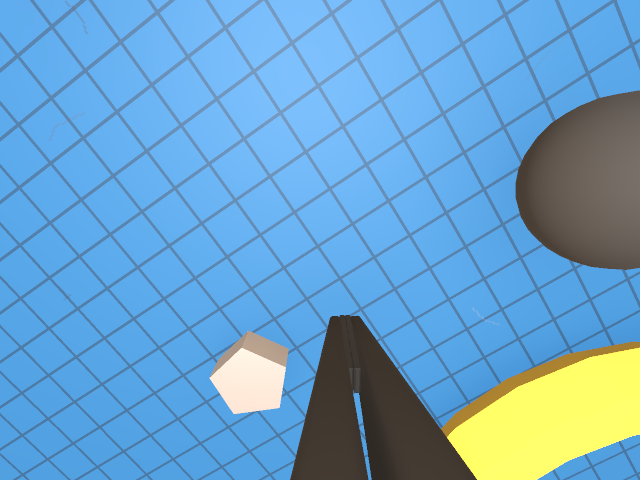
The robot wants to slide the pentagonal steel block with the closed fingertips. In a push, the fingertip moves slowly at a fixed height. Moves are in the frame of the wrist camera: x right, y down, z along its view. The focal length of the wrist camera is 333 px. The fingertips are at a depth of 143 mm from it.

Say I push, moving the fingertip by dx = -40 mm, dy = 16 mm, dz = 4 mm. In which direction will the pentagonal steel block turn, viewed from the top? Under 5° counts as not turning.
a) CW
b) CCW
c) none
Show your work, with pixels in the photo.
The push goes from (344, 324) to (252, 358).
In the photo, it goes mostly left.
The center of mass is at (253, 373). Projected to the push's height, it's at (251, 377).
The push's line passes above the center of mass.
Pushing left, above the center of mass, turns it counterclockwise.
Answer: b
